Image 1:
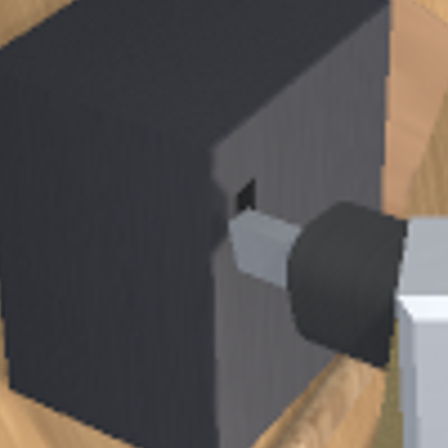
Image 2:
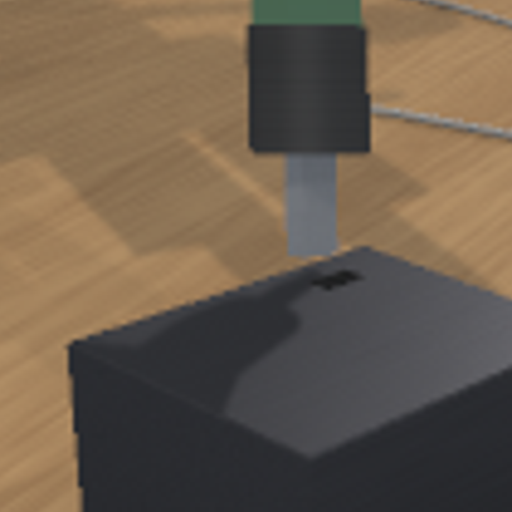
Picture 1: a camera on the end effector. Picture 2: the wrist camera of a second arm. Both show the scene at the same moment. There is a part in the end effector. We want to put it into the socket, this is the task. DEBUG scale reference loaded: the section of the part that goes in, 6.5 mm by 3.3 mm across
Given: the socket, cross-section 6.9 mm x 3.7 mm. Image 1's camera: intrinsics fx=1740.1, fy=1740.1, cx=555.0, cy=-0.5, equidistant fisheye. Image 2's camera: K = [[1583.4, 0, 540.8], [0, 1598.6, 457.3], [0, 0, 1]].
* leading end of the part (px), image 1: (242, 238)
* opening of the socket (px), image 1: (245, 211)
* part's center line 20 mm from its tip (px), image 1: (375, 288)
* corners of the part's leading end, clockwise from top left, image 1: (227, 222), (246, 208), (256, 255), (237, 269)
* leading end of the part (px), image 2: (312, 255)
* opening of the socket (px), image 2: (336, 279)
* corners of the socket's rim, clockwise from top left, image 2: (308, 282), (345, 269), (364, 276), (328, 289)
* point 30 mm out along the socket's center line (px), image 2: (336, 55)
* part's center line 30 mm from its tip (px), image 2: (307, 24)
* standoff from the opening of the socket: 2.3 mm
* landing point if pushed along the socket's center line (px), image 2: (312, 271)
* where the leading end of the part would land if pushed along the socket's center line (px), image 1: (224, 232)
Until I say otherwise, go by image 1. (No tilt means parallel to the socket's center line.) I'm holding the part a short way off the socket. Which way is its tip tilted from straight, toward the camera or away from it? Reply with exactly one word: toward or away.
away
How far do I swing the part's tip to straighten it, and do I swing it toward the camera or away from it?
14.1°, toward the camera
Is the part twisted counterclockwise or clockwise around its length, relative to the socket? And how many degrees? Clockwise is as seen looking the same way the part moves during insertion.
Unclear from this view: somewhere between 27.0 degrees clockwise and 11.0 degrees counterclockwise. A closer look or another angle would help.
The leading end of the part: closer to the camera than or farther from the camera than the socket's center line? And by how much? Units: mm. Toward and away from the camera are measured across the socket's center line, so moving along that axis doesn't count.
closer, 3.1 mm
